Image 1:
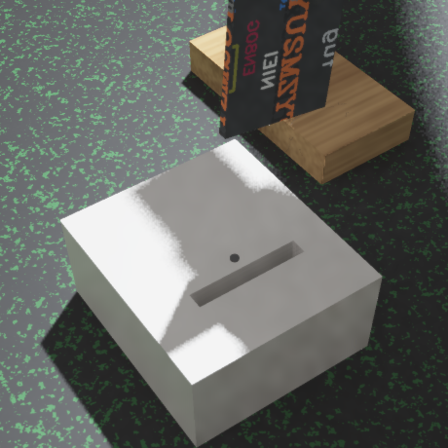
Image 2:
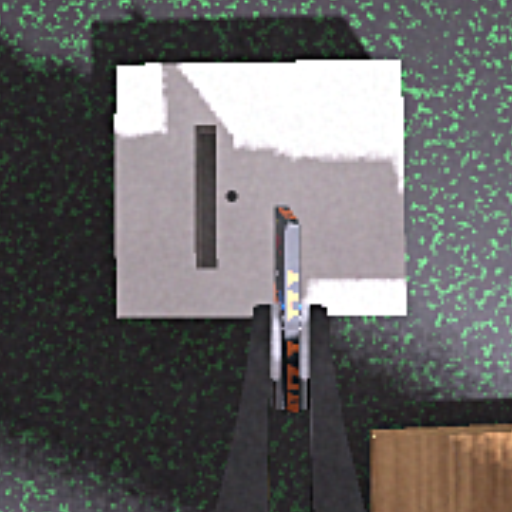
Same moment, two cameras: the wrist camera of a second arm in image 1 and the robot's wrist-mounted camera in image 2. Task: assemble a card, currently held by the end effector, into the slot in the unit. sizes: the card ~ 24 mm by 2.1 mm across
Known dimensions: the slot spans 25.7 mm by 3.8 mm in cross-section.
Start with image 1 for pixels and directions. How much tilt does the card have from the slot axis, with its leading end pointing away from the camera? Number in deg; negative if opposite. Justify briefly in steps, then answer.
If it were straight, the card would be seen about 52° from end-on
It's seen about 59° from end-on
Its back end leans 59 - 52 = 7° farther from the camera, so its leading end points closer to the camera
Final answer: -7

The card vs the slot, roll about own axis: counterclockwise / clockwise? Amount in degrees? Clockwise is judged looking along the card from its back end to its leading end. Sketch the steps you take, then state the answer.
Across its leading end, its midline runs from (221, 137) to (321, 105)
Matched to the slot, that would run from (222, 137) to (321, 104)
So it's rolled about 1° clockwise
Final answer: 1° clockwise

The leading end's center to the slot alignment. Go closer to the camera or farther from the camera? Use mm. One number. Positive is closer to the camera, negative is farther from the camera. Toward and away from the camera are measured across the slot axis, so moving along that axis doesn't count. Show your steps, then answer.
Leading end at (273, 120), slot at (247, 272)
Gap along the axis ≈ 21.9 mm
Pushed straight in, it lands at (269, 203)
Its miss has a component of 69.5 px farther from the camera
Scale that way ≈ 3.49 px/mm
Offset = 69.5 / 3.49 = 19.9 mm
Final answer: 19.9

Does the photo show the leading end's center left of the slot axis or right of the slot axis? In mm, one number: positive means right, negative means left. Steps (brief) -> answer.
Leading end at (273, 120), slot at (247, 272)
Gap along the axis ≈ 21.9 mm
Pushed straight in, it lands at (269, 203)
Its miss has a component of 19.1 px right
Scale that way ≈ 4.82 px/mm
Offset = 19.1 / 4.82 = 4.0 mm
Final answer: 4.0
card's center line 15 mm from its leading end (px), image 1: (282, 47)
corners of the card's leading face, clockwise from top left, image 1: (218, 134), (318, 102), (325, 107), (225, 140)
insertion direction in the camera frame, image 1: [0.02, 0.59, 0.81]
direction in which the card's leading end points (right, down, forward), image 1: [-0.06, 0.68, 0.73]
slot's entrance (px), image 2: (205, 196)
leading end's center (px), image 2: (281, 283)
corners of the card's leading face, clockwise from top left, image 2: (274, 206), (288, 206), (287, 359), (274, 359)
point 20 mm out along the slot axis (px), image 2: (195, 187)
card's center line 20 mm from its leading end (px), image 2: (287, 304)
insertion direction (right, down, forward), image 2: [0.00, 0.05, 1.00]
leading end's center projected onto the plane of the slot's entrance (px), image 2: (282, 282)

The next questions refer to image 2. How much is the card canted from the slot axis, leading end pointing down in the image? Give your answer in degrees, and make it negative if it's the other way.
-7

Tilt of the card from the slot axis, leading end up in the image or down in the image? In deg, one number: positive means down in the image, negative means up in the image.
-7
